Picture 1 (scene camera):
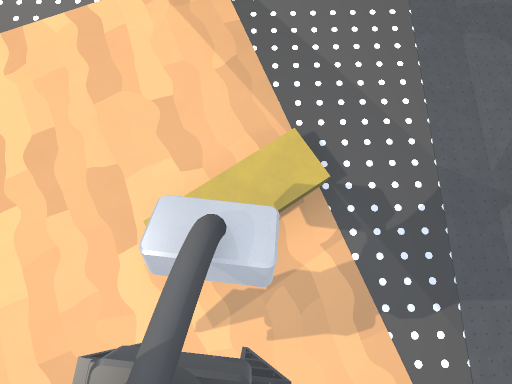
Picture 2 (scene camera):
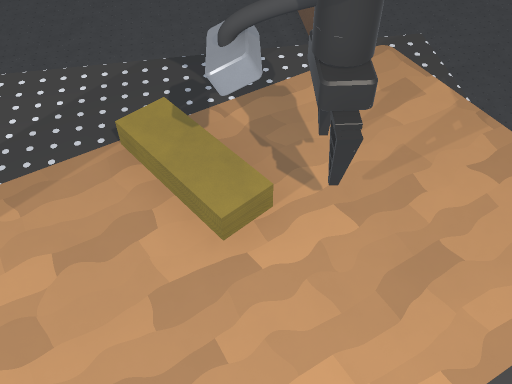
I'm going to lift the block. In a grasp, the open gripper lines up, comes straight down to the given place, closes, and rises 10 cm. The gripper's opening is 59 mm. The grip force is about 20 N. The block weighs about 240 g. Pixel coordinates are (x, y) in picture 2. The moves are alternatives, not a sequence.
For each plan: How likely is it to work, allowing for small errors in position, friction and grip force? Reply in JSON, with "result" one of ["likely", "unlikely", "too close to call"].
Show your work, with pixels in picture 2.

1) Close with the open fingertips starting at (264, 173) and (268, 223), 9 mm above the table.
Way in: clear.
The fingers overlap it by 20 mm from their tips.
They meet a corner or a slope.
That's too steep for friction to hold.
Answer: {"result": "unlikely"}

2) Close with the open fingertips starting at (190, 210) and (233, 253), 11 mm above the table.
Way in: a finger hits the block at (188, 188).
Answer: {"result": "unlikely"}
